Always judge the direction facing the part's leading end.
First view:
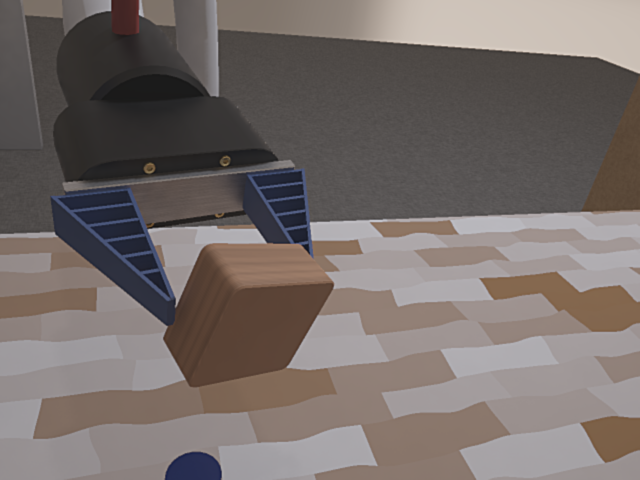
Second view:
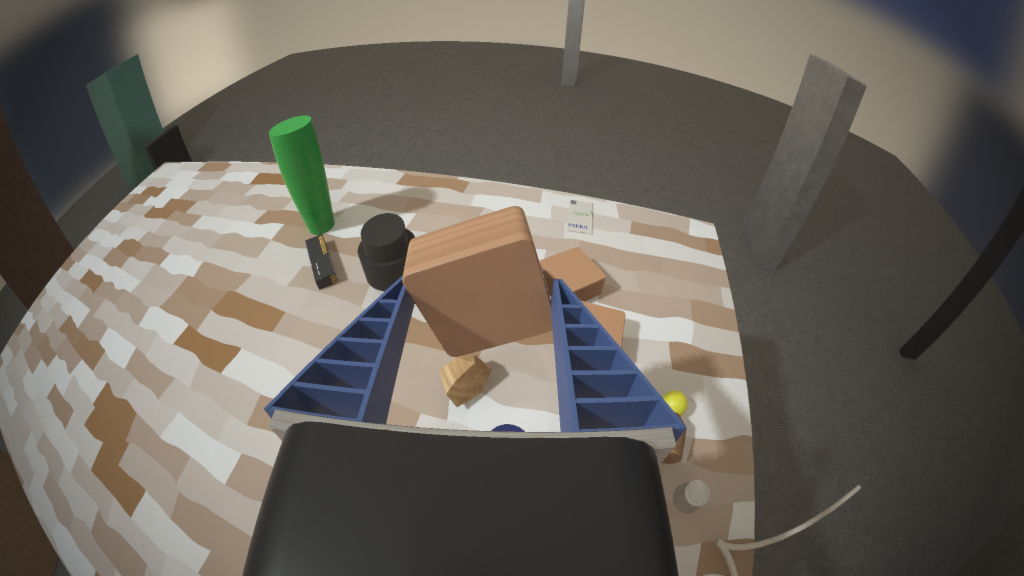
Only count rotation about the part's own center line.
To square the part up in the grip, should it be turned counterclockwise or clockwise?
counterclockwise
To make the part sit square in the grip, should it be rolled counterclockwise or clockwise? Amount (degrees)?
counterclockwise, 17.7°
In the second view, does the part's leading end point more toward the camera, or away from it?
away
